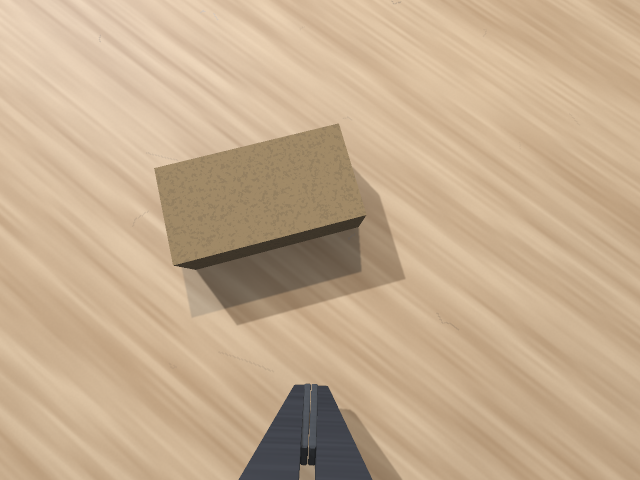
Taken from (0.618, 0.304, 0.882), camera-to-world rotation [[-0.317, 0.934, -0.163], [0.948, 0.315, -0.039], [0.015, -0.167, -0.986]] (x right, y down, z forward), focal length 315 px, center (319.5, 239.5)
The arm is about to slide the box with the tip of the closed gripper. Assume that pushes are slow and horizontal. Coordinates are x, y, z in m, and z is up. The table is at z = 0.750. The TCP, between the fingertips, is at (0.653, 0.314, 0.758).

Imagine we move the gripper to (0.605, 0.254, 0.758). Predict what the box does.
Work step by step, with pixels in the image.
The push goes from (310, 392) to (208, 221).
In the image, it goes mostly up.
The center of mass is at (264, 199).
The push's line passes left of the center of mass.
Pushing up, left of the center of mass, turns it clockwise.
Answer: It slides, and turns clockwise by about 30° (seen from above).
